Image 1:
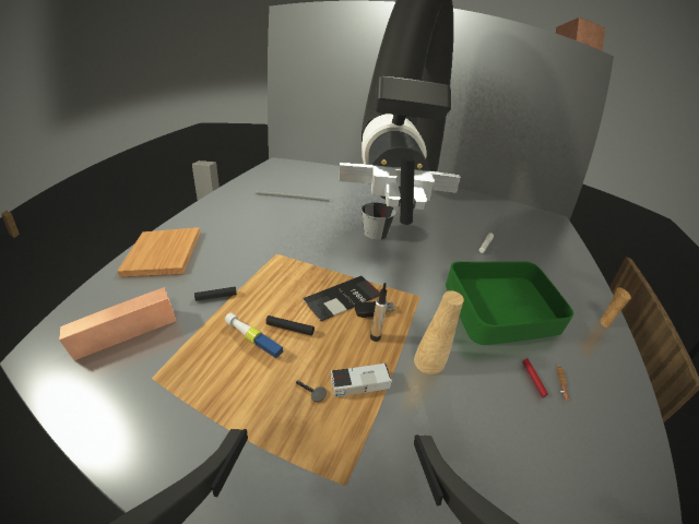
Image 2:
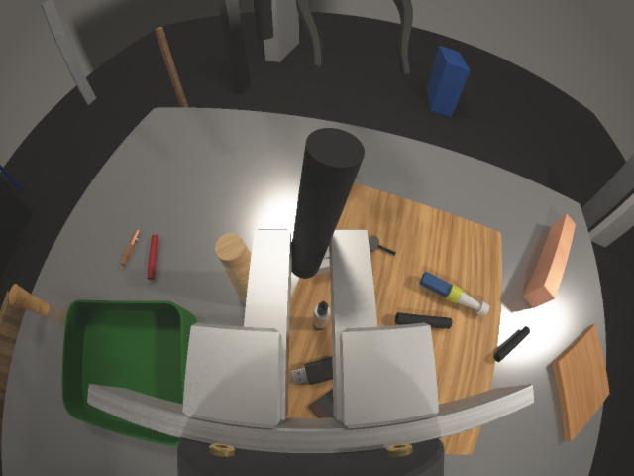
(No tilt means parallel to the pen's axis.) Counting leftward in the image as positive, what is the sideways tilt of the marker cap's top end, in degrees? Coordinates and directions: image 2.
-7°
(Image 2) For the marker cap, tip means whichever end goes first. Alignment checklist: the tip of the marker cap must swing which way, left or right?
right
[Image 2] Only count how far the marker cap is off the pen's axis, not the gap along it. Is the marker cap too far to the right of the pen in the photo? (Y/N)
N
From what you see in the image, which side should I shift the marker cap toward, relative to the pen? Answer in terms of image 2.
The right
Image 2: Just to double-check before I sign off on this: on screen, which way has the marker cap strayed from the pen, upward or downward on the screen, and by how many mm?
Downward, 2.1 mm
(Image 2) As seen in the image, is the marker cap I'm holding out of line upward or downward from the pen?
downward
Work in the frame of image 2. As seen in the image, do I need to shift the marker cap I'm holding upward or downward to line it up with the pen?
upward
